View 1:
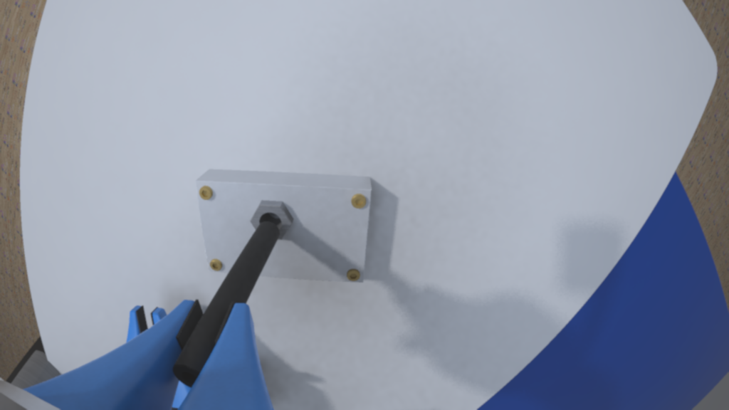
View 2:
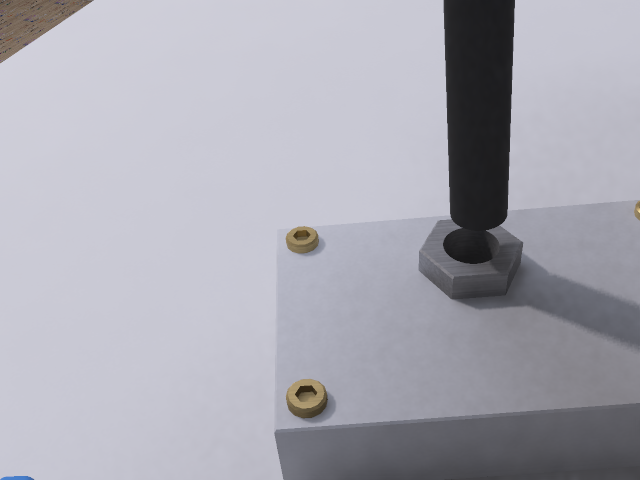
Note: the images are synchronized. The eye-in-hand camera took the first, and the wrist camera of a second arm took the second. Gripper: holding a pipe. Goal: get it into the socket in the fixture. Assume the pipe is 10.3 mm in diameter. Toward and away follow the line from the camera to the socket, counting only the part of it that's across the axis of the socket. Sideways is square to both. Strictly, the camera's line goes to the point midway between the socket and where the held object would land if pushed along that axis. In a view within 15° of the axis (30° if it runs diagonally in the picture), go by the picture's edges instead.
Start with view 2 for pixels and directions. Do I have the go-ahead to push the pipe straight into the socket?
Not yet. Swing the pipe's tail end 4° right, pivoting on its tip. Move the pipe 0.9 mm left. Then guide it straight in.
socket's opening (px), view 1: [270, 222]
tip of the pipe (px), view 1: [268, 231]
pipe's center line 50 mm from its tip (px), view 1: [226, 306]
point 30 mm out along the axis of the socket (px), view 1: [254, 258]
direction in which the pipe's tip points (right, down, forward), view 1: [0.02, -0.39, 0.92]
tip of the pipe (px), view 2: [478, 212]
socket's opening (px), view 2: [471, 245]
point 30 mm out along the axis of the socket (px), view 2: [482, 107]
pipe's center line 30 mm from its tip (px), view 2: [478, 64]
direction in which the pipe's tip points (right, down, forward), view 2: [0.15, 0.75, 0.64]
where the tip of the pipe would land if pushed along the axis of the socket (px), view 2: [475, 245]
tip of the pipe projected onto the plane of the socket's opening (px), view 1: [272, 223]
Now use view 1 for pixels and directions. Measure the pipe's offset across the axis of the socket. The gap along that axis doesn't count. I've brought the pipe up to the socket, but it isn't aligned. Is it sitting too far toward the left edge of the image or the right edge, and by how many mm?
The right edge, 0.8 mm
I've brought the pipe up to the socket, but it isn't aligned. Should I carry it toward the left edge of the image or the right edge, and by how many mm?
The left edge, 0.8 mm
